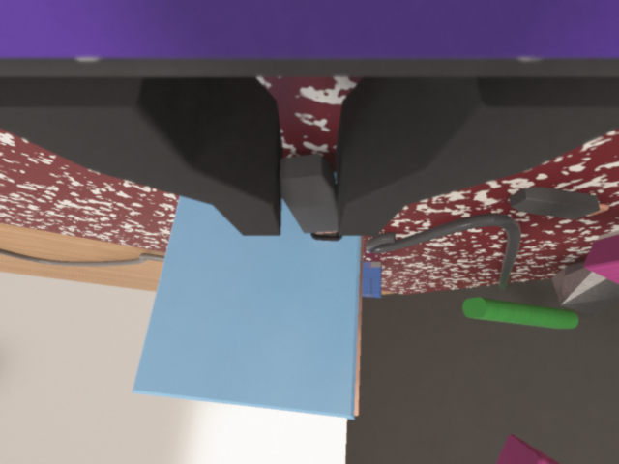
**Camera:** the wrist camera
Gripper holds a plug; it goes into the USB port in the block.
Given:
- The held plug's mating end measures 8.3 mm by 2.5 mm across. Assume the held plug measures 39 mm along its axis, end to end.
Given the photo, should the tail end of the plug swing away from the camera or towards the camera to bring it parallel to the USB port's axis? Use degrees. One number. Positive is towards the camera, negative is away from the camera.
1

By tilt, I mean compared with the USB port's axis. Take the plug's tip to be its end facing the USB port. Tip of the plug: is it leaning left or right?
Right.

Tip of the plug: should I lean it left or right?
Left.

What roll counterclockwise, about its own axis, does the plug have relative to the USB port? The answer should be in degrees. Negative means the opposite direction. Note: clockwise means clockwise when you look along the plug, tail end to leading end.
5

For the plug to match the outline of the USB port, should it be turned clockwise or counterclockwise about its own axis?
clockwise
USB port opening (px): [326, 233]
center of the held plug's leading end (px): [325, 229]
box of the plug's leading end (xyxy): [313, 225, 338, 233]
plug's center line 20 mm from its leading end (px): [315, 204]
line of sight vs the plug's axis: 21 degrees
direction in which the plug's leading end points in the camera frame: [0.18, 0.33, 0.93]
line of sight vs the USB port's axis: 19 degrees
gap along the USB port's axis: 3.8 mm
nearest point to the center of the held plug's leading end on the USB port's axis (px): [326, 229]
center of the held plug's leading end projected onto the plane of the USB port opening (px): [326, 233]
